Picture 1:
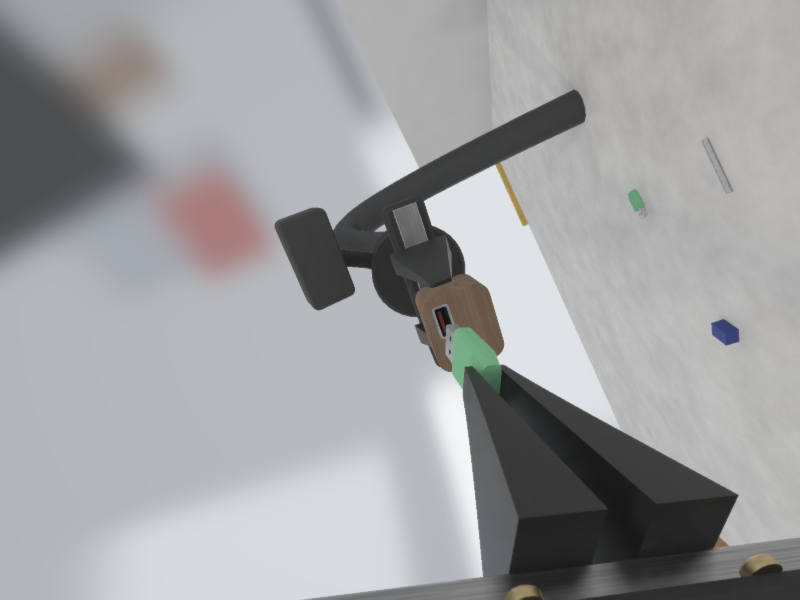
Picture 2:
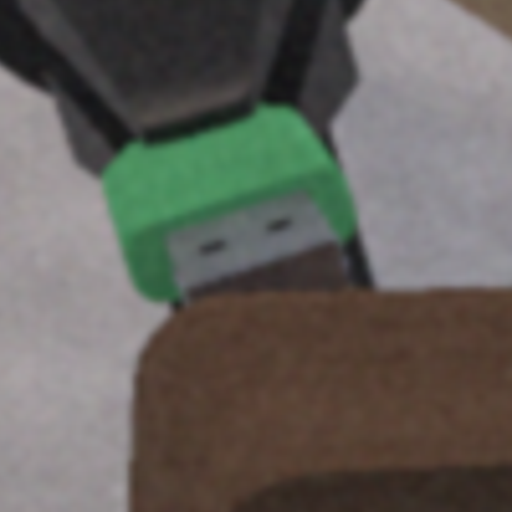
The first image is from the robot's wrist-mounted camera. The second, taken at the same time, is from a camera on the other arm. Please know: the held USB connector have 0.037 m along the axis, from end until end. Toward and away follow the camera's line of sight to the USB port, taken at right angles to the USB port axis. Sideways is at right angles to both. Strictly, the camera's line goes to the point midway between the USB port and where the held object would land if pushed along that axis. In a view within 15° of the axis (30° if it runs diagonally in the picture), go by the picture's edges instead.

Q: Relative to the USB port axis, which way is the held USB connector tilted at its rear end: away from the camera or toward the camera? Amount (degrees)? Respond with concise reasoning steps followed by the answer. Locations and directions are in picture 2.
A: Tip at [268, 288]
30 mm back along its center line: [208, 172]
If it were straight, that would be at [189, 147]
The difference has a component of 30.7 px away from the camera
At about 10.43 px/mm, that's 30.7 / 10.43 = 2.9 mm
Its rear end leans asin(2.9 / 30) = 6° that way, so its tip points toward the camera
=> away, 6°

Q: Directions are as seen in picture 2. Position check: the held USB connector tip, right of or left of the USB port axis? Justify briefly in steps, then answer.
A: Tip at [268, 288], USB port at [299, 403]
Gap along the axis ≈ 15.7 mm
Pushed straight in, it lands at [323, 388]
Its miss has a component of 28.3 px right
Scale that way ≈ 15.43 px/mm
Offset = 28.3 / 15.43 = 1.8 mm
=> right

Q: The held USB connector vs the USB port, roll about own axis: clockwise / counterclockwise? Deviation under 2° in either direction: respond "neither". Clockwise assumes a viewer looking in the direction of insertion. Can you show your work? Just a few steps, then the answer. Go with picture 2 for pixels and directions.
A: Across its tip, its midline runs from [189, 314] to [346, 262]
Matched to the USB port, that would run from [186, 289] to [349, 288]
So it's rolled about 19° clockwise
=> clockwise

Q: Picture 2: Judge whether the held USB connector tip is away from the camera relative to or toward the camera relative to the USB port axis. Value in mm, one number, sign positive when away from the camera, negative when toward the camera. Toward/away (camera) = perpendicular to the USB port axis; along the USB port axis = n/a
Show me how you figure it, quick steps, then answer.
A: Picture 2: tip at [268, 288], USB port at [299, 403]
Picture 1: tip at [451, 339], USB port at [444, 321]
Let g be the gap along the axis, d the offset away from picture 2's camera, and s the offset to the right in picture 2
s ≈ 1.8 mm
In picture 2 it looks 8.4 mm out along the axis: 0.52 g - 0.85 d + 0.01 s = 8.4
In picture 1 it looks 6.9 mm out along the axis: 0.37 g + 0.63 d + 0.69 s = 6.9
Solving: g = 15.7 mm, d = -0.2 mm
=> -0.2

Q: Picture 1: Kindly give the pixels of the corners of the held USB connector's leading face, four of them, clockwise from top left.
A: [446, 324], [457, 323], [456, 353], [445, 354]

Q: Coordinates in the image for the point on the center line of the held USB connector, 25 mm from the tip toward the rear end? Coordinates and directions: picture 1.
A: [475, 369]

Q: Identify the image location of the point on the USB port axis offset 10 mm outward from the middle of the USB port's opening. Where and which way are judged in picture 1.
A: [449, 329]

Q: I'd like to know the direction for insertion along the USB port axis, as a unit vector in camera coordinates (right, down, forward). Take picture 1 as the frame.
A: [-0.07, -0.24, 0.97]

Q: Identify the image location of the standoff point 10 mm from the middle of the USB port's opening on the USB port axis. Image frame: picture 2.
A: [264, 336]

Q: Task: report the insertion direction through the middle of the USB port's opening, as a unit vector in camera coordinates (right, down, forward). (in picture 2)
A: [0.11, 0.34, -0.93]

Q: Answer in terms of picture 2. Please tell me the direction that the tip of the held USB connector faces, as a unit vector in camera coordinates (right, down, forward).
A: [0.06, 0.26, -0.96]

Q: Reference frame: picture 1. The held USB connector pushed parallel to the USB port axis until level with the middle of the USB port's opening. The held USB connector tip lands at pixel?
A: [443, 325]

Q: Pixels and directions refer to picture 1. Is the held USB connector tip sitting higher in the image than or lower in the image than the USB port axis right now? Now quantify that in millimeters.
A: lower, 1.8 mm
